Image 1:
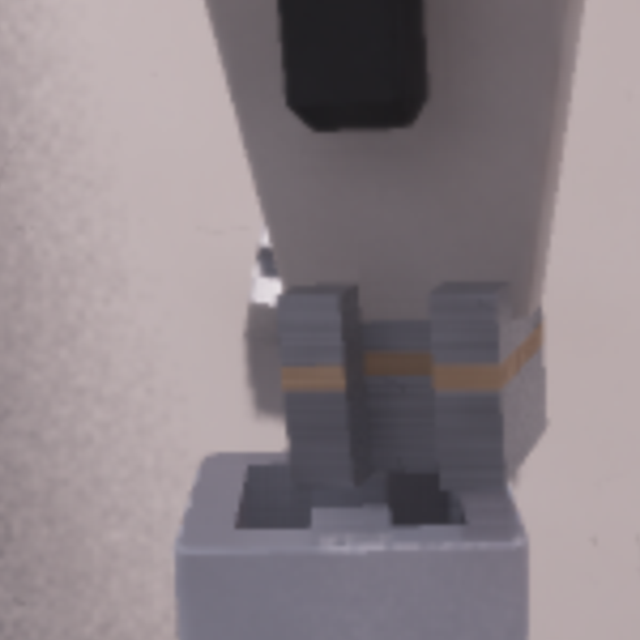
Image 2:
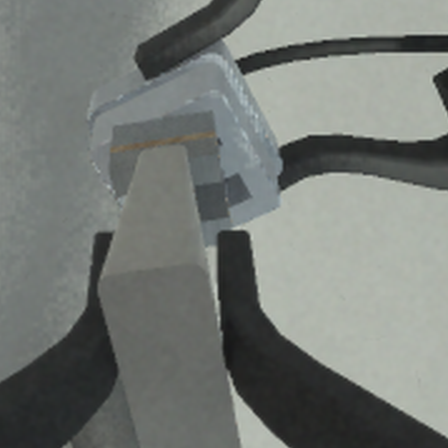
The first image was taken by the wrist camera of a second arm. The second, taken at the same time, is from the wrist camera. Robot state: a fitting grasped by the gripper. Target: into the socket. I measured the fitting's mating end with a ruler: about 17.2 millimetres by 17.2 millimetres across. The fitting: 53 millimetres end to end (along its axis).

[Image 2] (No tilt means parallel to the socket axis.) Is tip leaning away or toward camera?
toward

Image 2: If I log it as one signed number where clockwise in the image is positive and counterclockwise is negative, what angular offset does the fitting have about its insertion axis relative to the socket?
18°

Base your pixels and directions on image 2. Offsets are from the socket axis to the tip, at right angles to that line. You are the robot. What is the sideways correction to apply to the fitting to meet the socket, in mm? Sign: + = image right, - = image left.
+3 mm

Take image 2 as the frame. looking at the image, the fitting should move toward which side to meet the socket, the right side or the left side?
the right side

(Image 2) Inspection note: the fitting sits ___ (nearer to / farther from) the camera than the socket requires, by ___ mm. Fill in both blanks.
Nearer to, 6 mm

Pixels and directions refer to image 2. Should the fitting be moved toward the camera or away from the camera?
away from the camera

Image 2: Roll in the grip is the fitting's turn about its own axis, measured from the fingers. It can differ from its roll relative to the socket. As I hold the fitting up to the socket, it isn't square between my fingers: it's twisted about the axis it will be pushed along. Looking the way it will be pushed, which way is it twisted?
Counterclockwise

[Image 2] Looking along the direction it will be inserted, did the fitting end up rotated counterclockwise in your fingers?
Yes

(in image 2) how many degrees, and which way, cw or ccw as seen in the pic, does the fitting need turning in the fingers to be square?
10° cw
